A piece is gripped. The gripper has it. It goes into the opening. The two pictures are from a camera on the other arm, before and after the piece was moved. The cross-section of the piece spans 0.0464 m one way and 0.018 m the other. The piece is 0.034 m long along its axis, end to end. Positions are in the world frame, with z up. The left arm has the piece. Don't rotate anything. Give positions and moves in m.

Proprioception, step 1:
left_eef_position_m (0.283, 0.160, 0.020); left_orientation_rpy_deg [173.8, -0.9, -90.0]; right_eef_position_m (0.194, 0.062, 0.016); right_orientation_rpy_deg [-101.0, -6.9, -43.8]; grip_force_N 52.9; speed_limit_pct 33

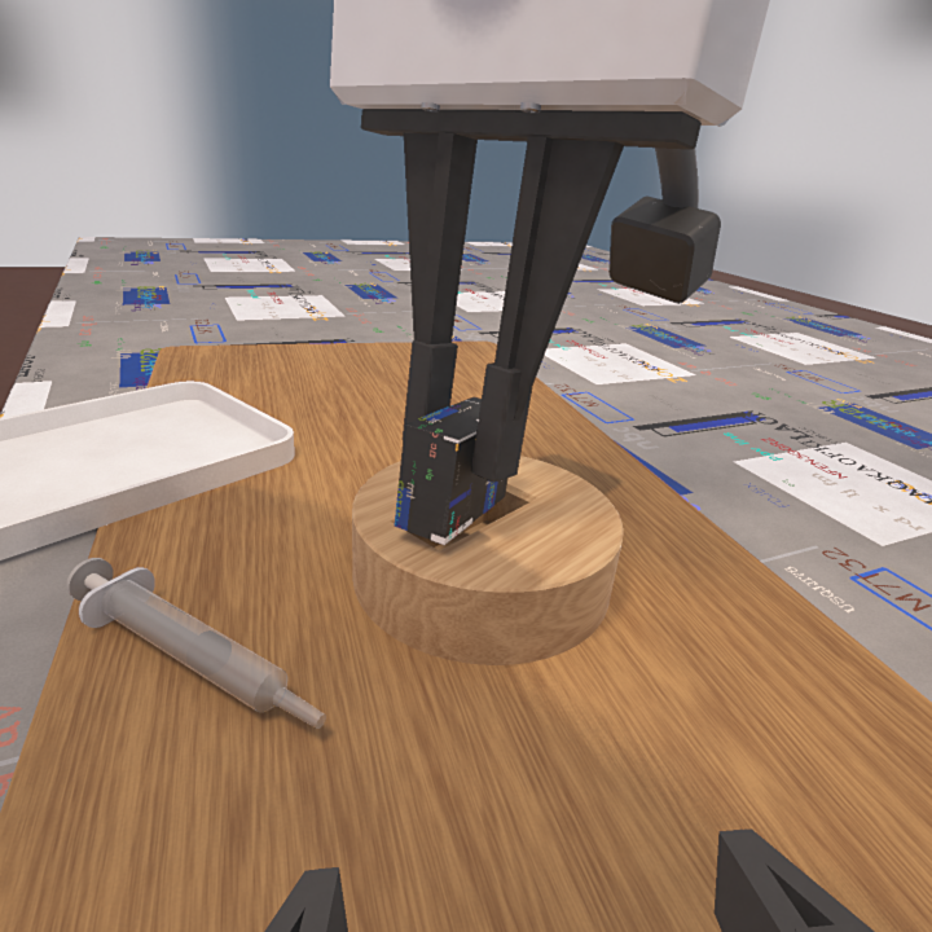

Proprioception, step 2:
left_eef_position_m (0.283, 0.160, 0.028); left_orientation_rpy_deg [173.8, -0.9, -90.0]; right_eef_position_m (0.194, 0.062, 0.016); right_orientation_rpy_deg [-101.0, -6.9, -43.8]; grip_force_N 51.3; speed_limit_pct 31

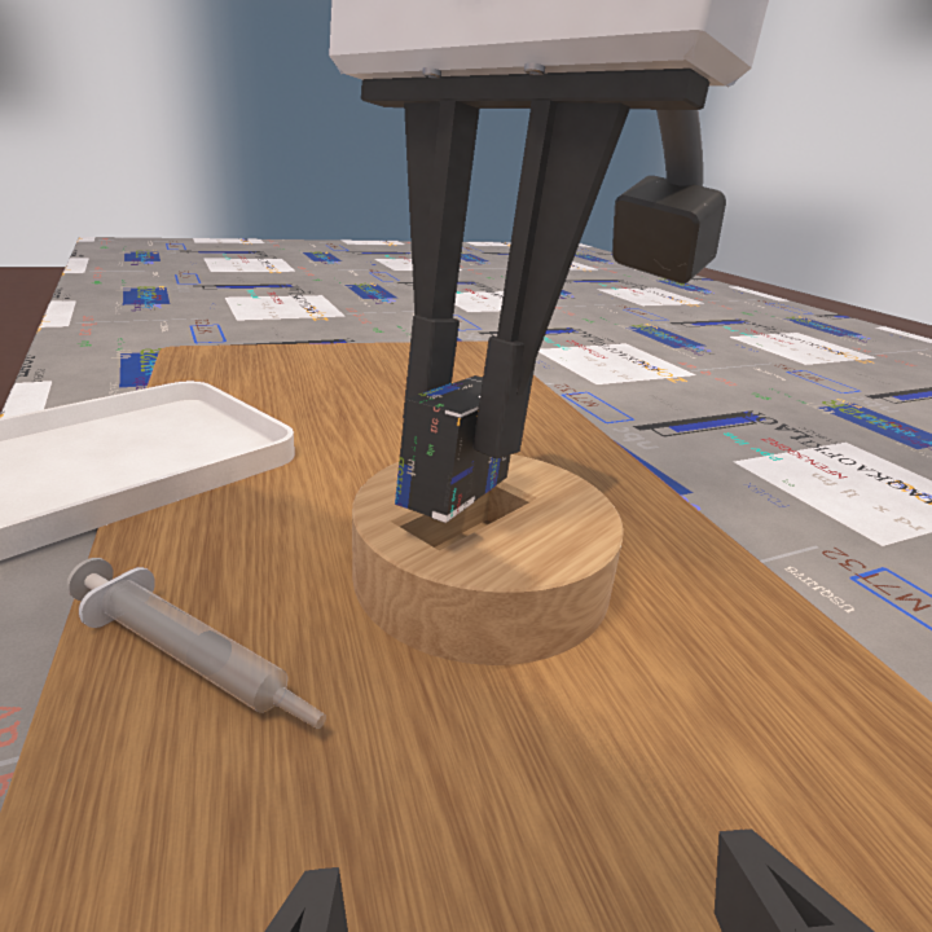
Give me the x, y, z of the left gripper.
(0.283, 0.160, 0.028)

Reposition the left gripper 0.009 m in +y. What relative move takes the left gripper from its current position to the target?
(0.000, 0.009, 0.000)
